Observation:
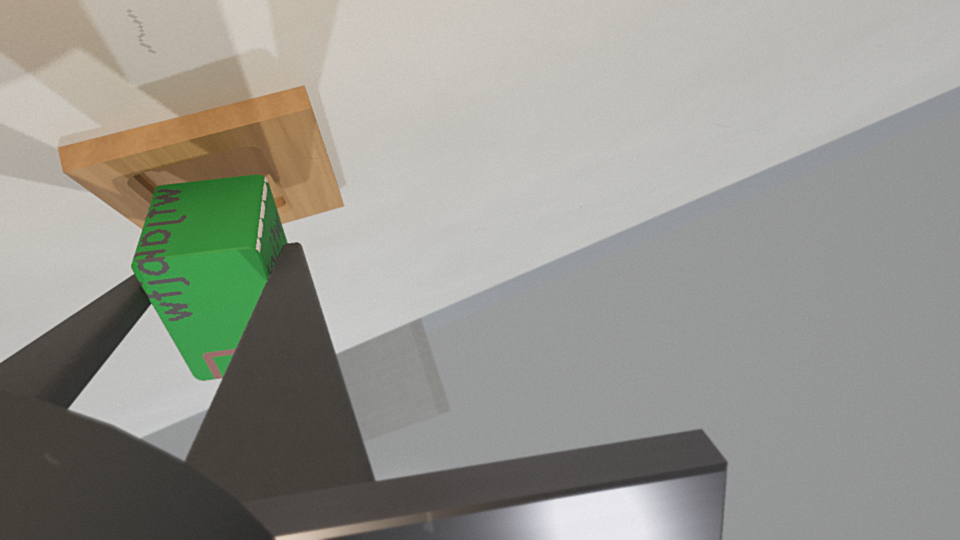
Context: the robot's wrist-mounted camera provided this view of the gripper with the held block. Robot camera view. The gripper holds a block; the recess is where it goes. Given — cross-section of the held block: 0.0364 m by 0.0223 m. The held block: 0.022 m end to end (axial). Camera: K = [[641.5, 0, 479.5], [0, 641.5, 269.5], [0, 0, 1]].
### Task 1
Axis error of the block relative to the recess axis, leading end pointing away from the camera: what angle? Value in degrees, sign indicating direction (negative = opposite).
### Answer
30
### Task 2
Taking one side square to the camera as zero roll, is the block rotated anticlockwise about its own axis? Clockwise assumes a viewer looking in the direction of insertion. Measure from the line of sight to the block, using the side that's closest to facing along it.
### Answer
Yes
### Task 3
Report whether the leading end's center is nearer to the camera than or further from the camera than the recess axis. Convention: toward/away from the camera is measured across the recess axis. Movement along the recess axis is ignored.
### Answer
Further
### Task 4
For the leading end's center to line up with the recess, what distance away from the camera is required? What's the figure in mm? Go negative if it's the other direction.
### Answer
-1.7
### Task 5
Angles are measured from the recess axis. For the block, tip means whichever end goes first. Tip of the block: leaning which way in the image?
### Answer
Right
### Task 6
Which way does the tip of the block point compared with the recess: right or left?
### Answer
Right
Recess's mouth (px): x=220, y=197
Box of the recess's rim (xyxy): [130, 147, 289, 236]
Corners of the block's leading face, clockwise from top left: x=151, y=184, x=265, y=172, x=304, y=294, x=210, y=306
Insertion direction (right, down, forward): [-0.32, -0.92, 0.20]
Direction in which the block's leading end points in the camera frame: [-0.16, -0.70, 0.70]
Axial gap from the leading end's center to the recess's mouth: 11.1 mm
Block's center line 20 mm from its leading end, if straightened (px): x=258, y=330
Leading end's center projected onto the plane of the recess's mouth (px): x=223, y=199
